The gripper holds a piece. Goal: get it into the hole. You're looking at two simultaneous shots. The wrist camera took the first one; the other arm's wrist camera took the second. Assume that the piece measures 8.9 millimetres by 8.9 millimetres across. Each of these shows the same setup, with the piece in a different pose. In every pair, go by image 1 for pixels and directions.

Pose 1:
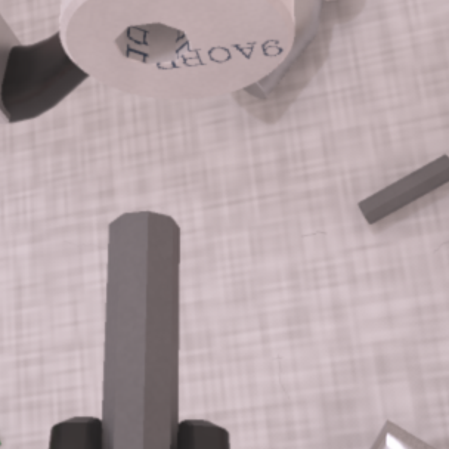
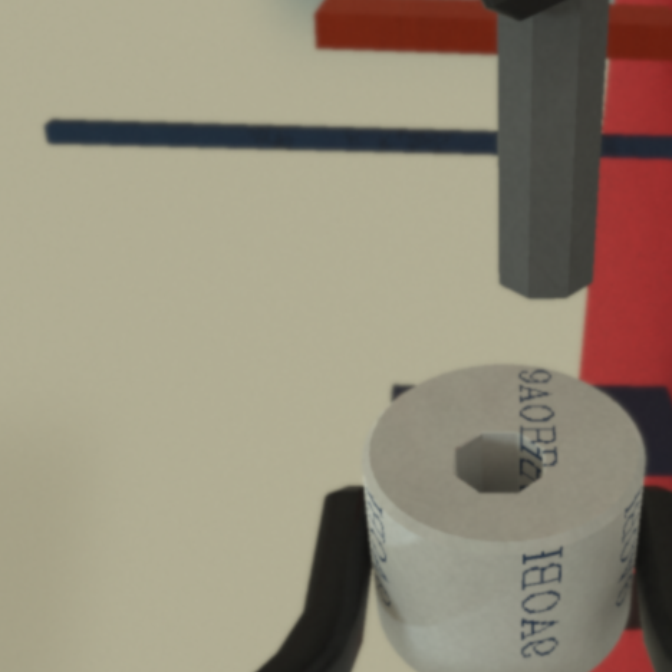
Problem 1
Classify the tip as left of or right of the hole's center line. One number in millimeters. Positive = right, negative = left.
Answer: 0
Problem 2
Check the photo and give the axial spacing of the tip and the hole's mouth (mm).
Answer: 25 mm

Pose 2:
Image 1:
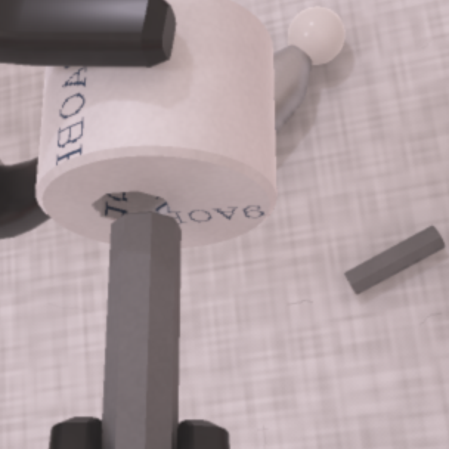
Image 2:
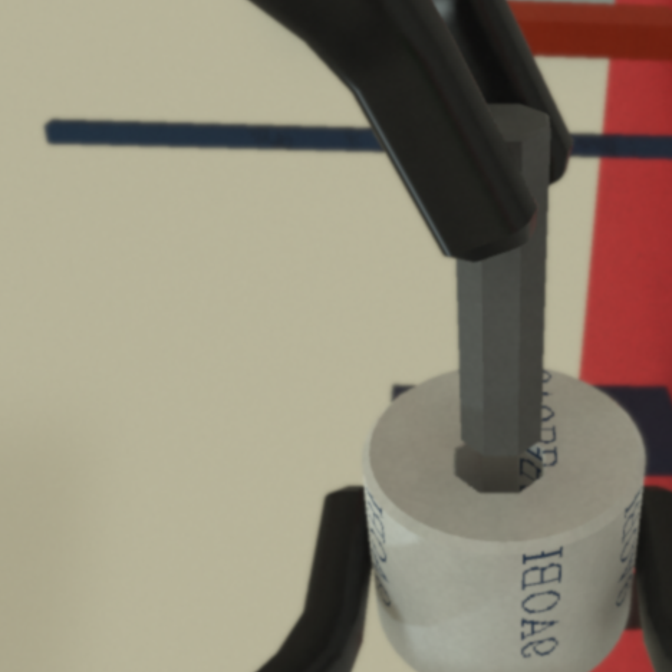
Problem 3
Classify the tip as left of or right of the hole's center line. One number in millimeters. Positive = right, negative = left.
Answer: 2
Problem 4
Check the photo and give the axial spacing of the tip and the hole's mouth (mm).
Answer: 2 mm

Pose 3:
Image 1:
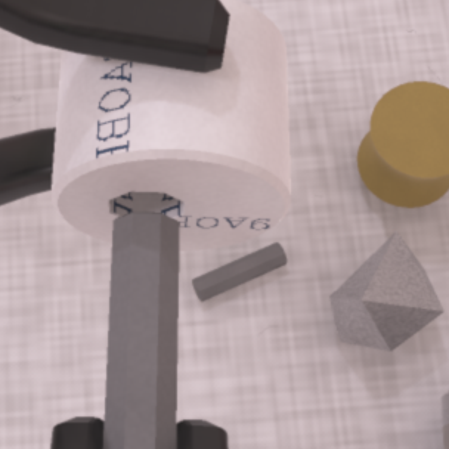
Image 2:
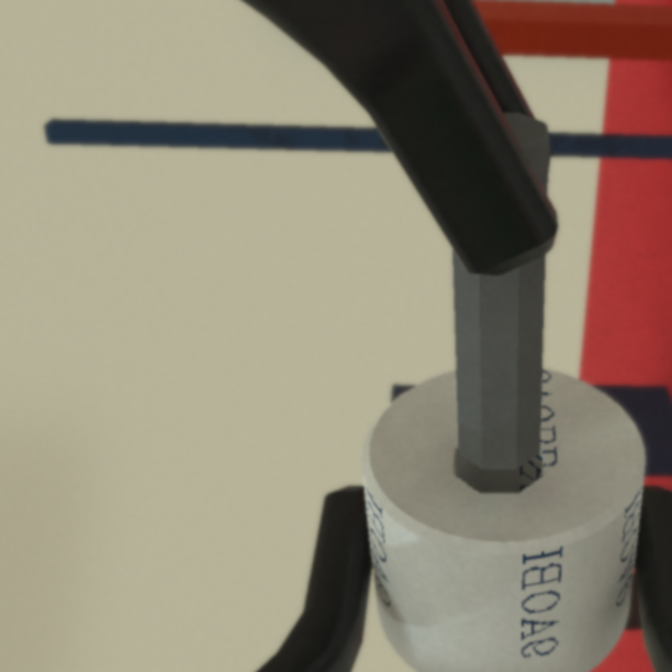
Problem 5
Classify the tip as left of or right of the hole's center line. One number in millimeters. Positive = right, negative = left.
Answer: 0
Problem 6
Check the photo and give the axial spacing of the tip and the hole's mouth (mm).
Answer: 2 mm

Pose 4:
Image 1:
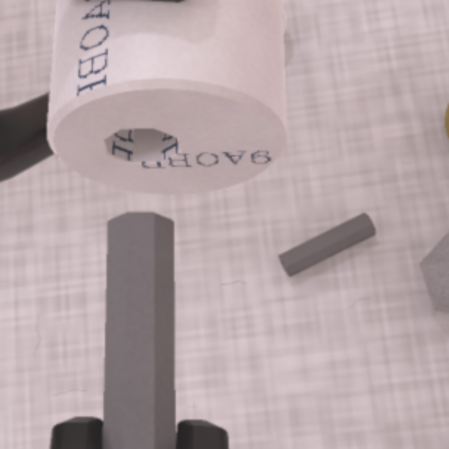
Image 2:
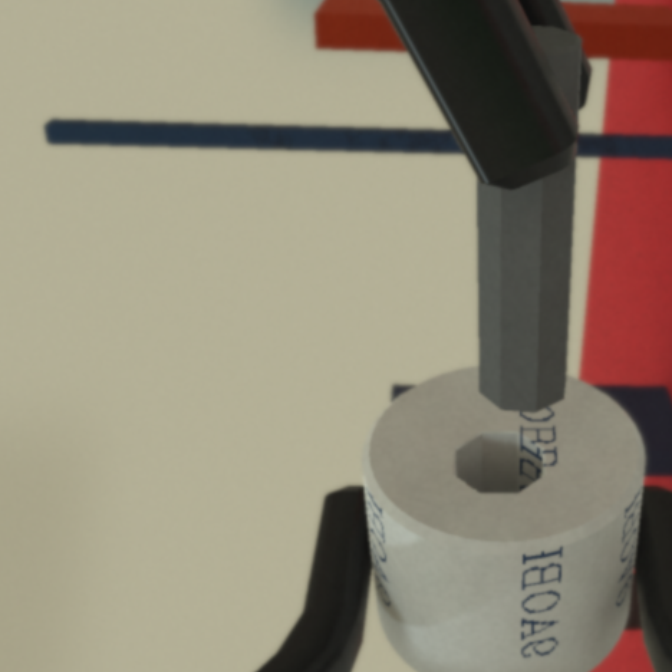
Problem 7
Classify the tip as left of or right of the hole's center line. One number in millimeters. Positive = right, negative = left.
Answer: 0
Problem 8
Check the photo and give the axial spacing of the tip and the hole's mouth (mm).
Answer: 10 mm
